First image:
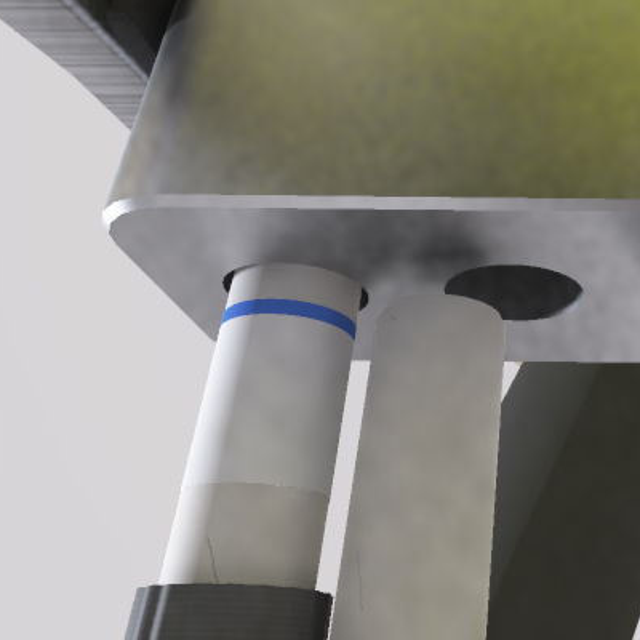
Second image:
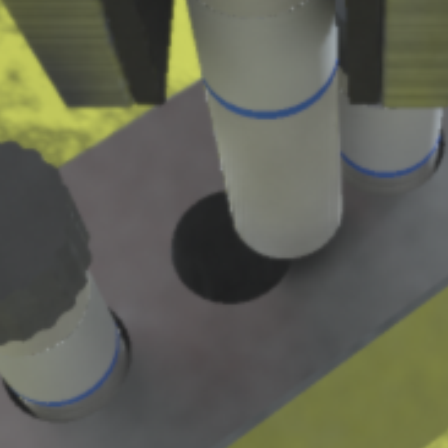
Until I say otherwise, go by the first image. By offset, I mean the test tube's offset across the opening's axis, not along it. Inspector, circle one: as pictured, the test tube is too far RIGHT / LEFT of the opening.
Left
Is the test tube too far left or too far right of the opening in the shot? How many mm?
Left, 6.1 mm
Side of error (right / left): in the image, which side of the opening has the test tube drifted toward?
Left
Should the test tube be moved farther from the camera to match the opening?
Yes
